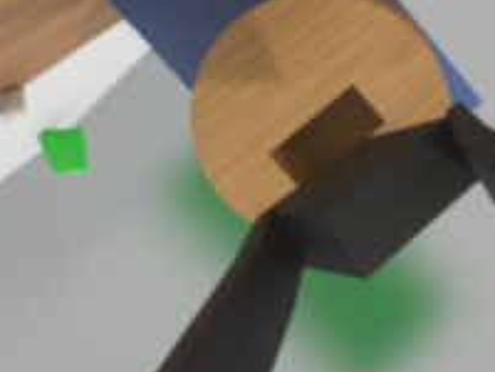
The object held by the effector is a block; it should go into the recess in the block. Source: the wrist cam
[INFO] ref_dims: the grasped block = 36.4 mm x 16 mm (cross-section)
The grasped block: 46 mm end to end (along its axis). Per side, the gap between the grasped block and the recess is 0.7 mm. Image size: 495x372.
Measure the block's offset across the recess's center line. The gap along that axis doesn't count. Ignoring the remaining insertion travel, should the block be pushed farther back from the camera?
No.

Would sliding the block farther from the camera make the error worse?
Yes

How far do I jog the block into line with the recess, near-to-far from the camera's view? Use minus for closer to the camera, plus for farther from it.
-3 mm

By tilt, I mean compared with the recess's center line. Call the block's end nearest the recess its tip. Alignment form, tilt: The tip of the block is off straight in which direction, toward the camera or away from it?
The tip is off straight by 28.7° away from the camera.

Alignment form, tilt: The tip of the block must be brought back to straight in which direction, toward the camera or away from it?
The tip must be brought back 28.7° toward the camera.

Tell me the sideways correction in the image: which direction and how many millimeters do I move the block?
Left, 4 mm

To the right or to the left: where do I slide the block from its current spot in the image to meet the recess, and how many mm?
To the left, 4 mm

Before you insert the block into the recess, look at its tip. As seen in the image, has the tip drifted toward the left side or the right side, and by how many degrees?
The left side, 20.2 degrees

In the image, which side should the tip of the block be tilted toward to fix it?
Right

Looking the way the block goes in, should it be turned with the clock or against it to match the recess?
Against it

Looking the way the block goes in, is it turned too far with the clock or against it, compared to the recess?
With it

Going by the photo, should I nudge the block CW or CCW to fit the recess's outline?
Nudge it 9.6° CCW.
